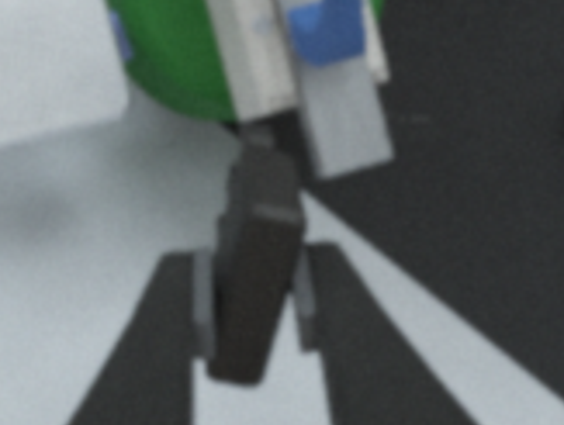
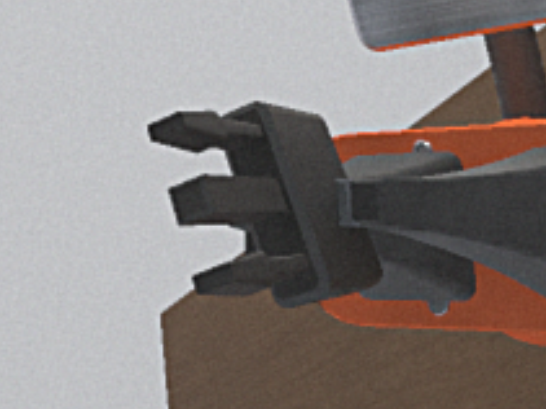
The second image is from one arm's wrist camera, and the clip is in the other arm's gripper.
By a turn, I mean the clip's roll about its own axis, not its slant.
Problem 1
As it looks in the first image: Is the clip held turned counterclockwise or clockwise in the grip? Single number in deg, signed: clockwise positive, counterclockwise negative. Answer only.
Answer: 17.6
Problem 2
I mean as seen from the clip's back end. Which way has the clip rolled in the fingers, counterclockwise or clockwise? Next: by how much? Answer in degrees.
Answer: Clockwise, 17.6°
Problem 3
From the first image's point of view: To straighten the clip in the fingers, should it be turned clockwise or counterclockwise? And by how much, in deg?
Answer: Counterclockwise, 17.6°
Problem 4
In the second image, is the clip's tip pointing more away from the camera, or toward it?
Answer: Toward
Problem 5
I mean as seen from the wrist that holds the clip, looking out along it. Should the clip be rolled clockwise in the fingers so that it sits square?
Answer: No
